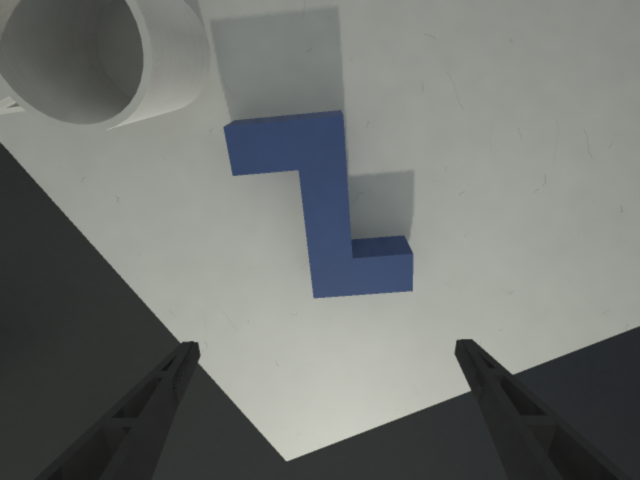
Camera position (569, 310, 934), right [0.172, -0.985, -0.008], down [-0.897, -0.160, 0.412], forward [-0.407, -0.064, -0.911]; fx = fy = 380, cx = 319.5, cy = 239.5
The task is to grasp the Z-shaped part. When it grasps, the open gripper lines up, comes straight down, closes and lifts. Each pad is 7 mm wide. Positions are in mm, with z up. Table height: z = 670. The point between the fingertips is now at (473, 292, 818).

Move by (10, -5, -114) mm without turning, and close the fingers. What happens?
The fingers miss it, and close on air.
